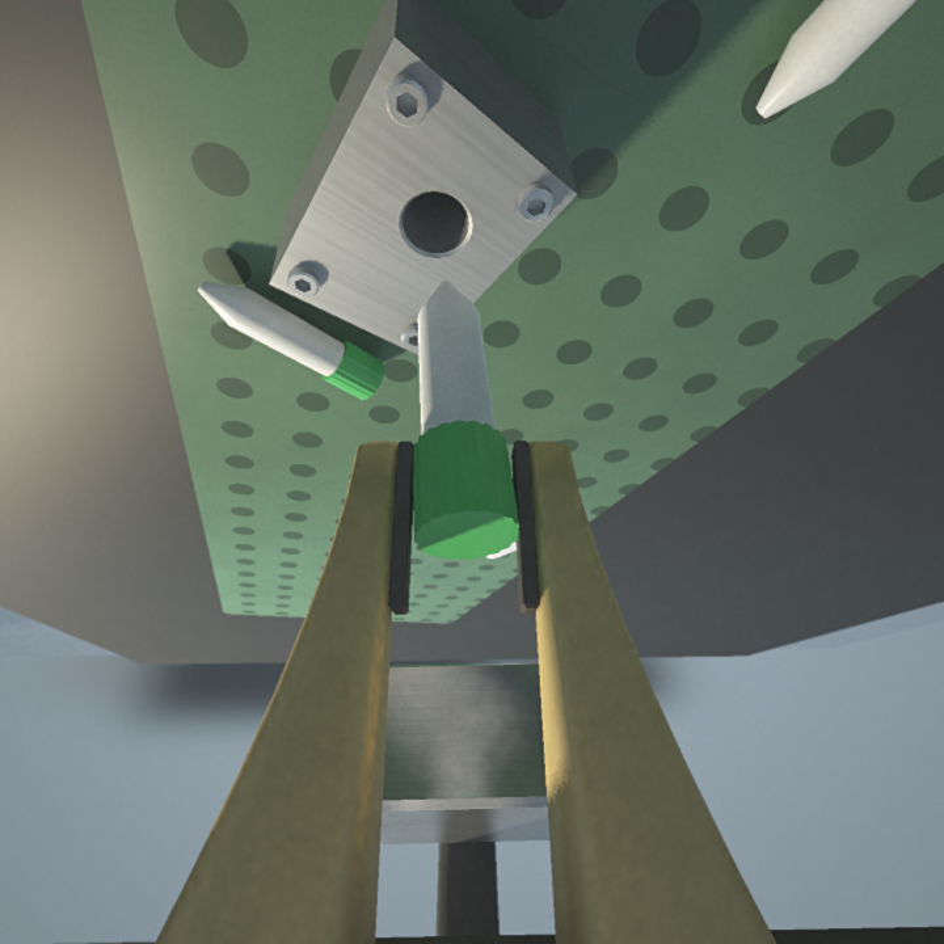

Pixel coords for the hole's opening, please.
(435,226)

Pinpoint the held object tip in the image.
(445,287)

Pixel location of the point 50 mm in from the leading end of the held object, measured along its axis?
(465,508)

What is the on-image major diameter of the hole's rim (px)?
67 px

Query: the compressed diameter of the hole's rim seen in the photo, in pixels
61 px

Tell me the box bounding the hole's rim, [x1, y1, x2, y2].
[402, 193, 469, 255]

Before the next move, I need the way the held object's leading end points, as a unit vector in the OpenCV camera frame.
[-0.08, -0.82, 0.57]

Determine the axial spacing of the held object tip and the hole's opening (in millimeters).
10.5 mm

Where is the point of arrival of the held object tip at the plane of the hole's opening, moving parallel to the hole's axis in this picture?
(445,252)

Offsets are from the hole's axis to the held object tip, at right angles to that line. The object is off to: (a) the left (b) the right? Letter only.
b

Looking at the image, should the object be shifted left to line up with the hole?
Yes

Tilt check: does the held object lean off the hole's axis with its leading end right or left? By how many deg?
Left, 2°

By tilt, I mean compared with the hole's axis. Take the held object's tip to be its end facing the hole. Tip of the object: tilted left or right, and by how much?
Left by 2°

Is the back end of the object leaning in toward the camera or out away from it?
toward

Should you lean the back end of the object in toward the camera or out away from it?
away

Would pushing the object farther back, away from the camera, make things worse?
Yes

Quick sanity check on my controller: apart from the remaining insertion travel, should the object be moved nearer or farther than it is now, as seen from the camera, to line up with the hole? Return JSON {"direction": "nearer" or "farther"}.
{"direction": "nearer"}

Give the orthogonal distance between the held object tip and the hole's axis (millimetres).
6.0 mm
